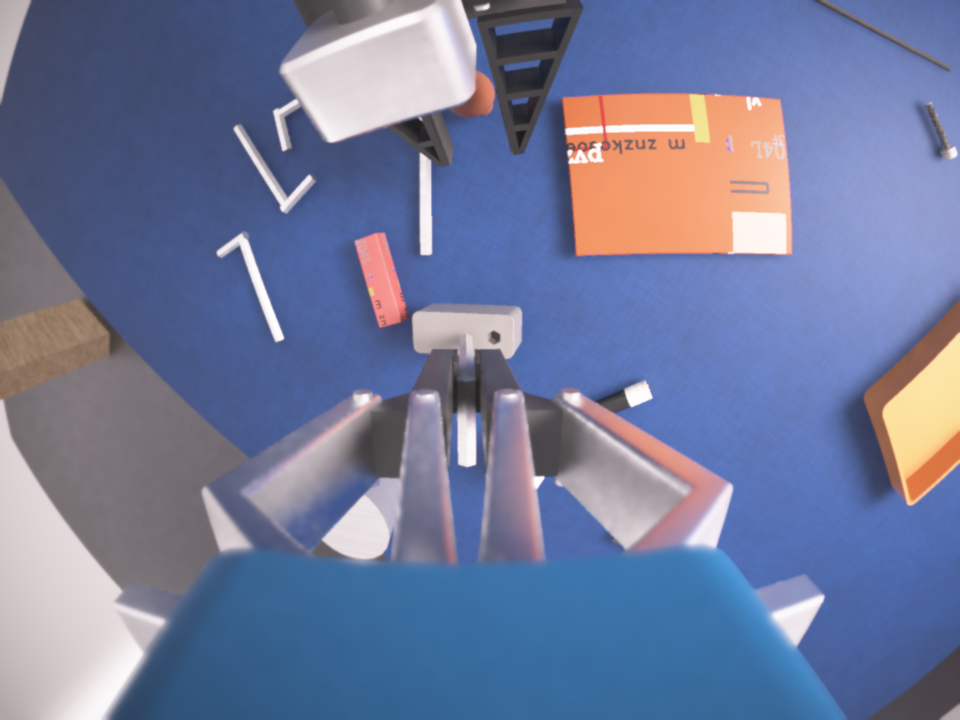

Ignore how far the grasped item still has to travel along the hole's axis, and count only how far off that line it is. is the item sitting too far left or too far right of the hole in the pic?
too far left
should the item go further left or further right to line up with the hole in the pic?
further right
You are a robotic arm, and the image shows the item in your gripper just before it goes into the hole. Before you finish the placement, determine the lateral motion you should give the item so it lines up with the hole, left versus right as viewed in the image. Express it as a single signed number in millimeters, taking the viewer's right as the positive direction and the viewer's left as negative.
+14 mm
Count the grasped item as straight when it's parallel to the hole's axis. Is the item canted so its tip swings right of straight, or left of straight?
Left
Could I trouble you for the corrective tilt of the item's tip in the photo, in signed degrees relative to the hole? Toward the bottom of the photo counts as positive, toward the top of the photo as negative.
-3.1°
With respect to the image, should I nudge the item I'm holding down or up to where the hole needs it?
up
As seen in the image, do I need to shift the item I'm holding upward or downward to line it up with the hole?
upward
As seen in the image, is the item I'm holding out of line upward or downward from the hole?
downward
